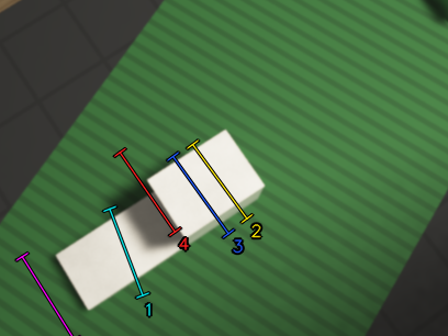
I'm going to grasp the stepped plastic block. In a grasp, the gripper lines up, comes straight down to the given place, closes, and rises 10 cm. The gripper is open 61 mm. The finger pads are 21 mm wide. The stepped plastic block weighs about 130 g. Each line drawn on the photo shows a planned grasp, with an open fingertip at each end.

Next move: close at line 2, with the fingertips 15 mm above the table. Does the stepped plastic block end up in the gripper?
Yes
